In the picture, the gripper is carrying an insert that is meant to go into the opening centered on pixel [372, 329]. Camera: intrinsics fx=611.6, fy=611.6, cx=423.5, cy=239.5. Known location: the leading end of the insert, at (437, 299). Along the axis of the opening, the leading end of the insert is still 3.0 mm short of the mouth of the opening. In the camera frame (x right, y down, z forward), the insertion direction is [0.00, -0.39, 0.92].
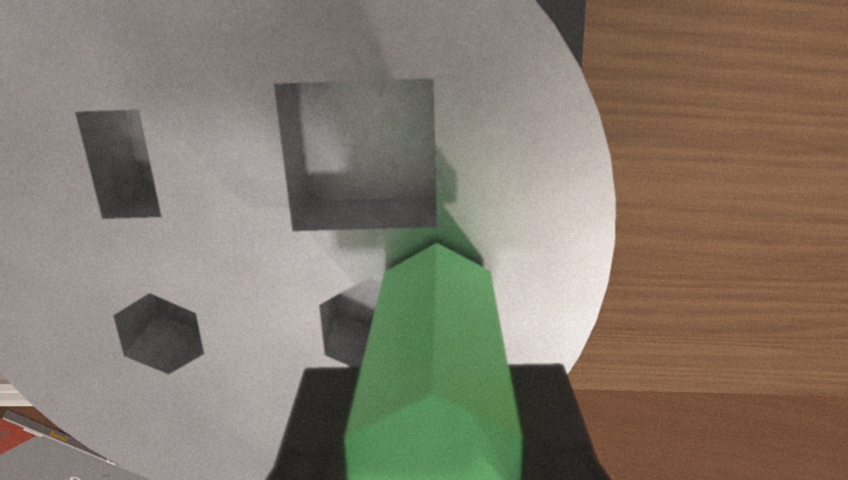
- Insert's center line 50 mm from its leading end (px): (434, 433)
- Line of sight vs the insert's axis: 25.4°
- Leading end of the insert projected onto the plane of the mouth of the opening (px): (437, 293)
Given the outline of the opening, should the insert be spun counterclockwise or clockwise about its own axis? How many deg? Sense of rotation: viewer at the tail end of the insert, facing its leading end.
Counterclockwise, 0.6°
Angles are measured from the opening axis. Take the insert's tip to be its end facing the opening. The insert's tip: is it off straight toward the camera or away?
Away, by 3.0°.
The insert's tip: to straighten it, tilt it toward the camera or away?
Toward, by 3.0°.
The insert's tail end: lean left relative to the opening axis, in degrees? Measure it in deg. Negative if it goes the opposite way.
+1.8
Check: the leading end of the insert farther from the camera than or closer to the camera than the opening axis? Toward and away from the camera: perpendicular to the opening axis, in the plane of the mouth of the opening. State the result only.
Closer
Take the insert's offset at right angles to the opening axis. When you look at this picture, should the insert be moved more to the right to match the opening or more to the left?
left
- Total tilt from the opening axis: 3.5°
